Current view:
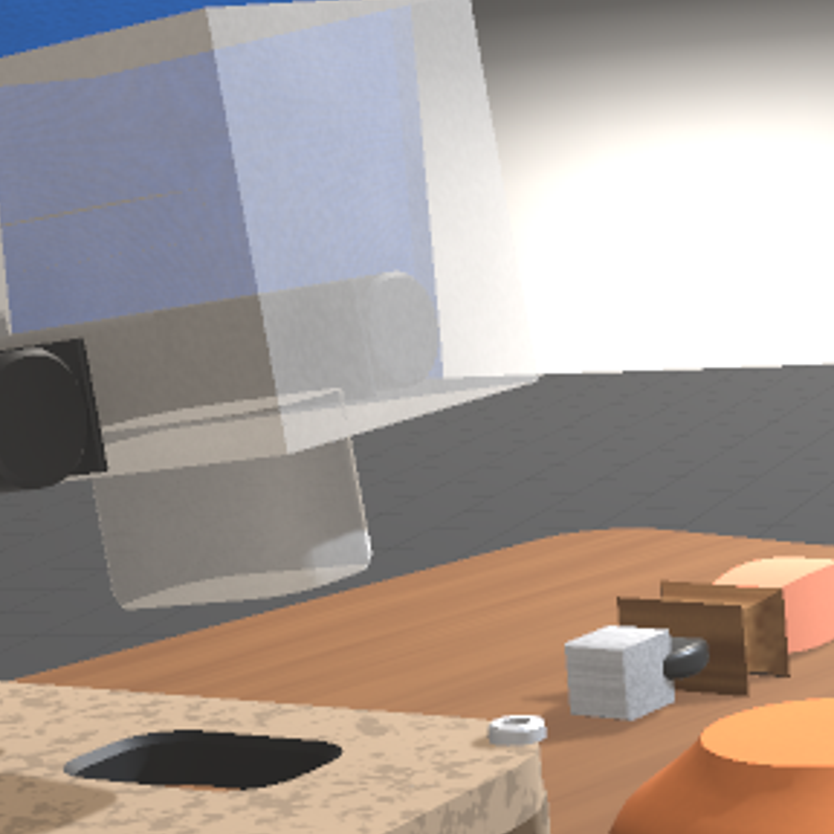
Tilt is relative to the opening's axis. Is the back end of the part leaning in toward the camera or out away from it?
away
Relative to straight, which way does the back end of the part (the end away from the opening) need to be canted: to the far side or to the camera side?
Camera side
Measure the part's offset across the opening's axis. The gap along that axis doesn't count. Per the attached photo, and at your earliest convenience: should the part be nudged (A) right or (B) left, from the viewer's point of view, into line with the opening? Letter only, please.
B
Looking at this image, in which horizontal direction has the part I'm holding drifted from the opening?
To the right.
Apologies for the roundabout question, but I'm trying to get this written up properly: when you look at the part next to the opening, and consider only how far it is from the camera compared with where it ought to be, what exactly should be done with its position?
Move it farther from the camera
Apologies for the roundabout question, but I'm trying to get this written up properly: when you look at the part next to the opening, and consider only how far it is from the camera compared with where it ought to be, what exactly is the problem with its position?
It's too close to the camera
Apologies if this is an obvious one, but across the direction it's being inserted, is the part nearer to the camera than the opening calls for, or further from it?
nearer
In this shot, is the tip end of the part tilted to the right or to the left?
It's tilted to the right.
